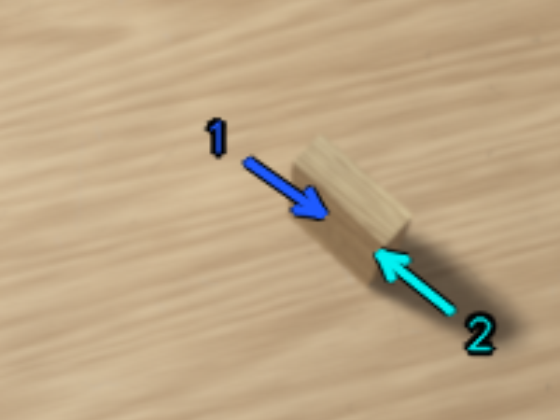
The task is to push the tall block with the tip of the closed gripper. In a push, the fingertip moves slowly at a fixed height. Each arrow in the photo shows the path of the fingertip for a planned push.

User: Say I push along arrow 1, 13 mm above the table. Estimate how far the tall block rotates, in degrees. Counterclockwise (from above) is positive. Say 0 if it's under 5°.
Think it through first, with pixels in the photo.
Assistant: The push goes from (248, 162) to (321, 213).
In the photo, it goes mostly right.
The center of mass is at (345, 215). Projected to the push's height, it's at (341, 232).
The push's line passes through the center of mass.
Pushing right, through the center of mass, slides it with almost no turn.
Answer: 0
